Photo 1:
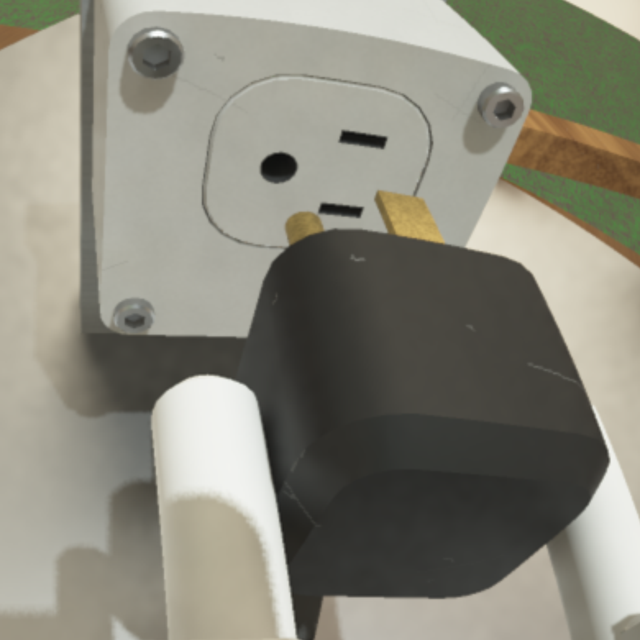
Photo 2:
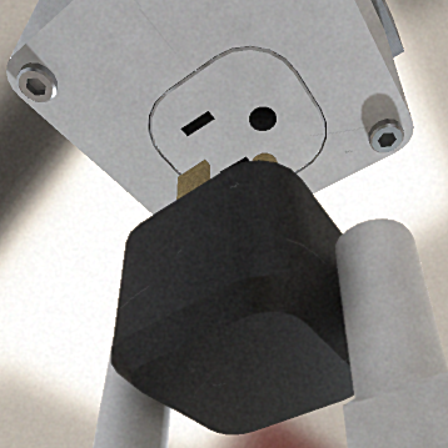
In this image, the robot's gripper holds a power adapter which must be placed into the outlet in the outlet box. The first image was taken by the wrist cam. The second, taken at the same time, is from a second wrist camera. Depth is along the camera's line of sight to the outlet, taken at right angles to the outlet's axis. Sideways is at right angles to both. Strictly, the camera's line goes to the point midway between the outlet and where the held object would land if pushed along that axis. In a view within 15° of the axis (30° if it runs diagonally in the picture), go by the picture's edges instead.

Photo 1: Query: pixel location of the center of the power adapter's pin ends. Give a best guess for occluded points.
(346, 229)
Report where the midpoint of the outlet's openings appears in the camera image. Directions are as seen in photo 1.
(318, 172)
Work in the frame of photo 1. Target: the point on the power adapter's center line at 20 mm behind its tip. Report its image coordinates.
(384, 345)
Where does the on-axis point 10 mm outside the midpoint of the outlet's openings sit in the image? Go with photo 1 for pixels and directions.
(338, 214)
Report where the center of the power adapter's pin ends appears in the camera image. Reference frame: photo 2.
(237, 178)
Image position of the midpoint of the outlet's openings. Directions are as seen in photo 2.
(238, 134)
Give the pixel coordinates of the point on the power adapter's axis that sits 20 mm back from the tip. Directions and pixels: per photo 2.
(242, 256)
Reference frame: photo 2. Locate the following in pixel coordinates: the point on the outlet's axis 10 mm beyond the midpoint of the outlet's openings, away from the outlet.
(237, 166)
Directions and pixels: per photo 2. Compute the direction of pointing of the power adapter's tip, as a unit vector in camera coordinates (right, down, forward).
[-0.05, -0.79, 0.61]
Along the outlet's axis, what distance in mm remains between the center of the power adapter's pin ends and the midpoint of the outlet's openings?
13.3 mm
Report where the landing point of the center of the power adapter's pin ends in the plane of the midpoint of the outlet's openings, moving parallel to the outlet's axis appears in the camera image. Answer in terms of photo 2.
(238, 135)
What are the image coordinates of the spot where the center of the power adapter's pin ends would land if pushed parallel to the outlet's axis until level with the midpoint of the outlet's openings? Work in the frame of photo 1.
(319, 171)
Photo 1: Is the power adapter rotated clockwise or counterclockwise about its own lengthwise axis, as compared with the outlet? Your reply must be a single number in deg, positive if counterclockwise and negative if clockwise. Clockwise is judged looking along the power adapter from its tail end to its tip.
0
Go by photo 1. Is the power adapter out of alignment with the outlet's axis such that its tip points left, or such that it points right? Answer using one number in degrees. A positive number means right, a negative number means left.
3
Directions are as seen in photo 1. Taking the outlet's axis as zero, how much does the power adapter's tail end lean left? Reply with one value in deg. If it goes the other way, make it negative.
3
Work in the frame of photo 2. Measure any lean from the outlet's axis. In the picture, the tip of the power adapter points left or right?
left
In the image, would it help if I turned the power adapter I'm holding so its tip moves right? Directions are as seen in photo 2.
Yes
